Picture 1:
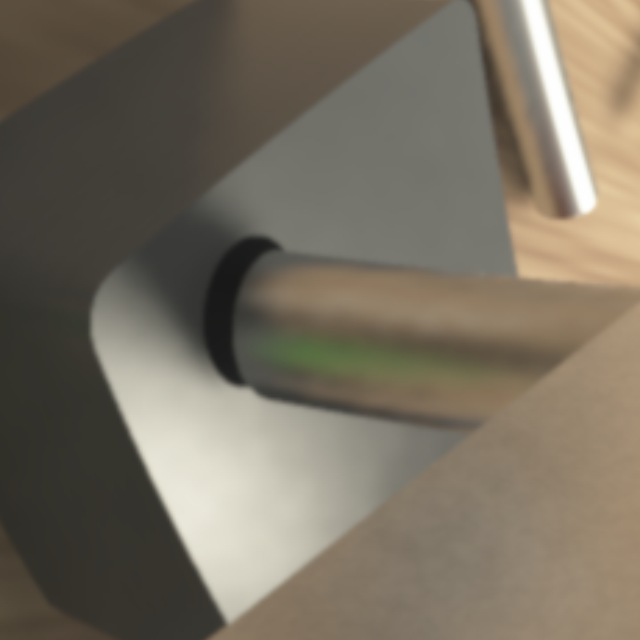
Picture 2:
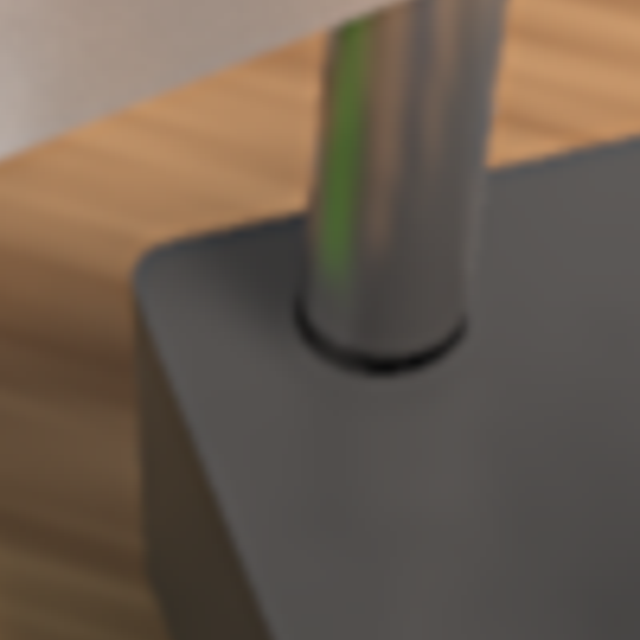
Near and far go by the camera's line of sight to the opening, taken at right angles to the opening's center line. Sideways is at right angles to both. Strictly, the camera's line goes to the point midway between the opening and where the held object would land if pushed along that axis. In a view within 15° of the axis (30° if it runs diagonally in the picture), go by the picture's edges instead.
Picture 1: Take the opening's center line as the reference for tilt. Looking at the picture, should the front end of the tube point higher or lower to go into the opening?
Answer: higher
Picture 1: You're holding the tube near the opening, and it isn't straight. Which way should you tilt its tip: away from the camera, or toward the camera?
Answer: away
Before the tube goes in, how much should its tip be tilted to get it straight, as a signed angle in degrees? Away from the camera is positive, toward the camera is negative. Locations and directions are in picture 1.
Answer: +2.8°
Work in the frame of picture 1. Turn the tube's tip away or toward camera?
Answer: away
